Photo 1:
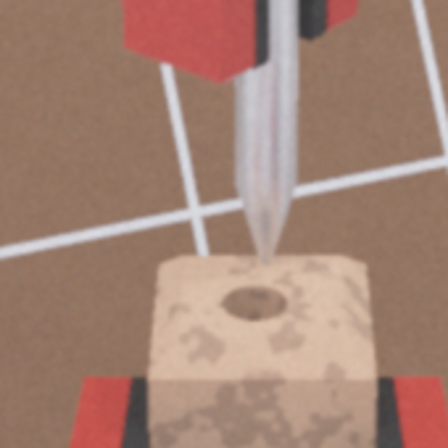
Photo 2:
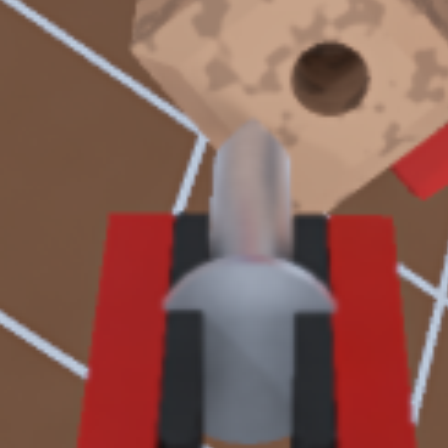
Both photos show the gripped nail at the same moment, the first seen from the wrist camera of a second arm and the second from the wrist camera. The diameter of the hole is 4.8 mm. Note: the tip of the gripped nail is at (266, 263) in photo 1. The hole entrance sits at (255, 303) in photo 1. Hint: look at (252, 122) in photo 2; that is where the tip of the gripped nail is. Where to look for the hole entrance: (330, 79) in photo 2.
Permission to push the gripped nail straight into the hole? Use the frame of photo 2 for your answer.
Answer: No. Shift the gripped nail 4.8 mm to the right and 2.7 mm nearer to the camera. Then push it straight in.
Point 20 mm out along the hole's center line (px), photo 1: (254, 52)
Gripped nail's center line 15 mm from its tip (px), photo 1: (266, 82)
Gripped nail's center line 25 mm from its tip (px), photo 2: (249, 309)
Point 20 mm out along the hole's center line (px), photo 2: (338, 218)
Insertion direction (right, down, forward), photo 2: [-0.01, -0.20, 0.98]
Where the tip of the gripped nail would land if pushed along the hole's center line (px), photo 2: (252, 121)
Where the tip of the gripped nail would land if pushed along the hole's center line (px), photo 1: (266, 264)
